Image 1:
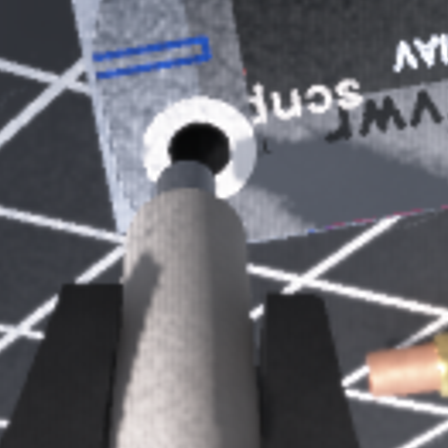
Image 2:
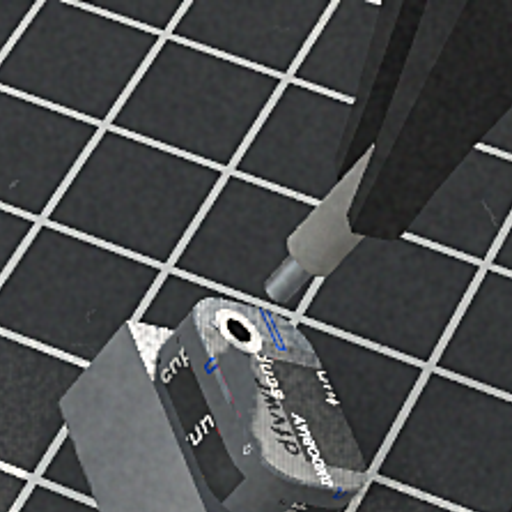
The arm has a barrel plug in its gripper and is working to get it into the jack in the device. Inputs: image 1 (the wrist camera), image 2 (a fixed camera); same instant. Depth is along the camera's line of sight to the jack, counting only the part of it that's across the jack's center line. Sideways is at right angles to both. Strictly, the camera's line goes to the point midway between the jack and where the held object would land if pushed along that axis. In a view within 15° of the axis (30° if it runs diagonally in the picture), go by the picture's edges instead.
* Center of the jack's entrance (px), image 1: (199, 150)
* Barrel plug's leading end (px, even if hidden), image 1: (186, 185)
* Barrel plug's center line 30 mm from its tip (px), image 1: (185, 374)
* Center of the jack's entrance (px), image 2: (238, 330)
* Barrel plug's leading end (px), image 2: (274, 294)
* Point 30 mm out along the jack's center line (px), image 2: (333, 222)
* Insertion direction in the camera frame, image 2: [-0.57, 0.58, 0.58]
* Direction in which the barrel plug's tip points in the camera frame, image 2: [-0.57, 0.55, 0.61]
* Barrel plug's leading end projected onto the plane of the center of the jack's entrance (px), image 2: (243, 329)
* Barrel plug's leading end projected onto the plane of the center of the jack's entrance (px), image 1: (190, 138)
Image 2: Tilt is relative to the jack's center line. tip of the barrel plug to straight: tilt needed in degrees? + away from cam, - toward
-2°
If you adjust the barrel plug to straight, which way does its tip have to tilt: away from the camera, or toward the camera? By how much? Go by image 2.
Toward the camera, 2 degrees
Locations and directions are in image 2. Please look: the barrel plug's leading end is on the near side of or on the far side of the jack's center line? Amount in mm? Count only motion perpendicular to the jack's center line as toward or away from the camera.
Far side, 1.5 mm
